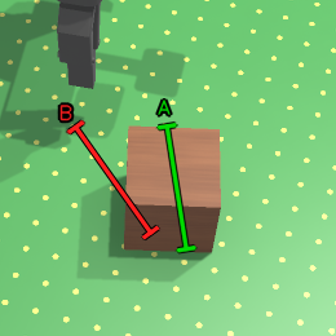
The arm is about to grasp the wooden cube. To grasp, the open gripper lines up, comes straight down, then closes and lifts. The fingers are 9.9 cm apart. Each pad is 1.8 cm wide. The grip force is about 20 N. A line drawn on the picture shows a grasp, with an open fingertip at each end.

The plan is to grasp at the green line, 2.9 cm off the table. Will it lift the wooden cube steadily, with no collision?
Yes.
